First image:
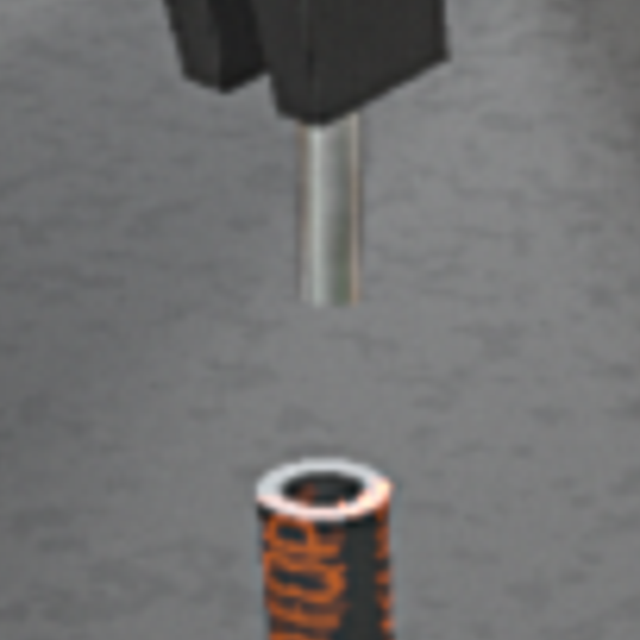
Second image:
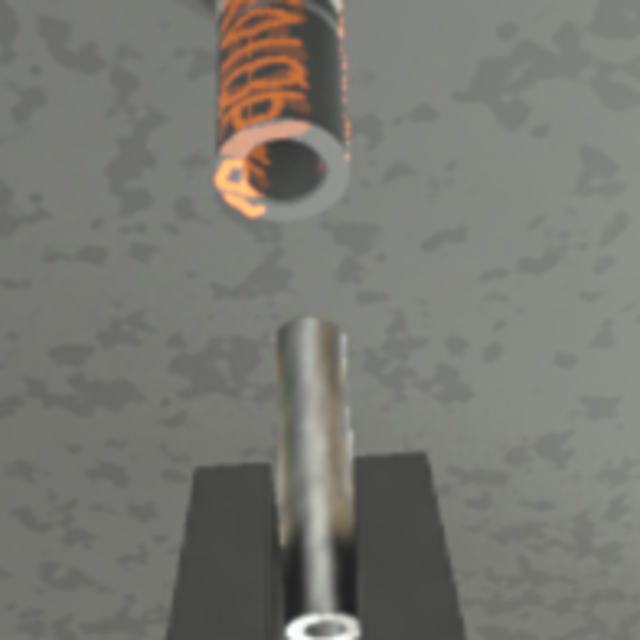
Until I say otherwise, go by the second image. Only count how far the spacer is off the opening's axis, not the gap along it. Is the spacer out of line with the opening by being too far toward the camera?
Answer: No
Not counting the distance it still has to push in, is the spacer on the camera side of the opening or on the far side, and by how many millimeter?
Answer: On the far side, 3 mm.
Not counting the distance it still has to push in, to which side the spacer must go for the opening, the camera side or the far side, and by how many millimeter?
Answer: To the camera side, 3 mm.
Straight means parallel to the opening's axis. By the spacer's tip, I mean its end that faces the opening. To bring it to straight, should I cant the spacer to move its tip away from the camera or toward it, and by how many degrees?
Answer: Tip away from the camera, 6°
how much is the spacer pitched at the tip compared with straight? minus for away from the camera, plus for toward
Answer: +6°
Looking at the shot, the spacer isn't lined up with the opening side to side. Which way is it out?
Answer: Right
